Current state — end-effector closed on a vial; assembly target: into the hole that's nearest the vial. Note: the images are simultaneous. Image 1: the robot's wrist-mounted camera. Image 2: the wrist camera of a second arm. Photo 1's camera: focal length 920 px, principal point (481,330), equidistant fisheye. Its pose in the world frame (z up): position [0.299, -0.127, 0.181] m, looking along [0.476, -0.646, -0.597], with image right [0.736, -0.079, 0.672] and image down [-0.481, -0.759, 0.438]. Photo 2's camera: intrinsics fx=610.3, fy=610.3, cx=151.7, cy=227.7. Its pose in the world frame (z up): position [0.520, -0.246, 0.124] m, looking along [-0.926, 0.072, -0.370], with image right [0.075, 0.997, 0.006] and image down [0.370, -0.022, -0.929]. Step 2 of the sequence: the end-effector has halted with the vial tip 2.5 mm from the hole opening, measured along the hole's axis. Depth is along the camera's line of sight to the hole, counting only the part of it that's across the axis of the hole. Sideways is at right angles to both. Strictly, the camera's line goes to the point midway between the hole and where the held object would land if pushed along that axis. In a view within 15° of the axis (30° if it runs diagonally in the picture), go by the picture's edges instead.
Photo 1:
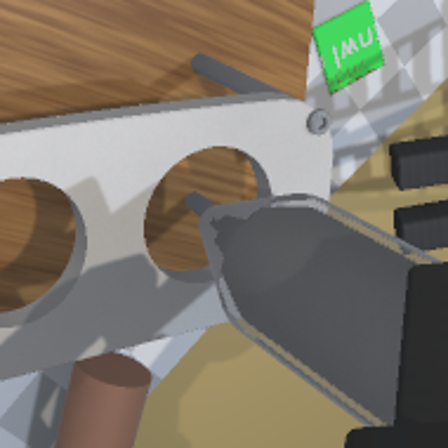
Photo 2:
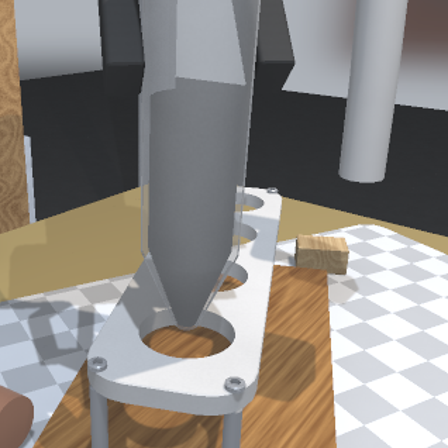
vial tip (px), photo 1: (214,222)
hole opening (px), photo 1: (209,216)
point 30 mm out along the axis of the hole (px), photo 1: (285,273)
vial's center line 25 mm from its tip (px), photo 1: (282,266)
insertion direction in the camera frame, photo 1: [-0.67, -0.44, 0.60]
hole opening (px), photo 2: (186,331)
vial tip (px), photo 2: (186,323)
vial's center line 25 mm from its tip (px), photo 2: (189,251)
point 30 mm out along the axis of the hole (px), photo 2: (189,242)
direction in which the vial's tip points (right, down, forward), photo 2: [-0.02, 0.91, 0.42]
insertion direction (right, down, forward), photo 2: [-0.01, 0.93, 0.37]
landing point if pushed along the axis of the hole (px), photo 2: (185,330)
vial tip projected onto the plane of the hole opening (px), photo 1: (208,217)
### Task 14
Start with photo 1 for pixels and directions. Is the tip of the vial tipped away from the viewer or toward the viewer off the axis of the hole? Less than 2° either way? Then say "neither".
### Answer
neither
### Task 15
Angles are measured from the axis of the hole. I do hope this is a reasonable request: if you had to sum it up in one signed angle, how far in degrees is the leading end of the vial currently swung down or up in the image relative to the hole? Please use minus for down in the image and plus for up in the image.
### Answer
-3°
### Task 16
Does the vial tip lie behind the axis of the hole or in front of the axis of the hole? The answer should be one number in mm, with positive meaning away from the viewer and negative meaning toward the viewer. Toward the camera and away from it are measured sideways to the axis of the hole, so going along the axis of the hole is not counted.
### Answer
0.0
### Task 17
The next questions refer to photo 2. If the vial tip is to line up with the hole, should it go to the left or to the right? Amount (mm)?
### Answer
0.2 mm right
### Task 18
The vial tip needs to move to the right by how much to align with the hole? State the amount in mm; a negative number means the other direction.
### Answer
0.2
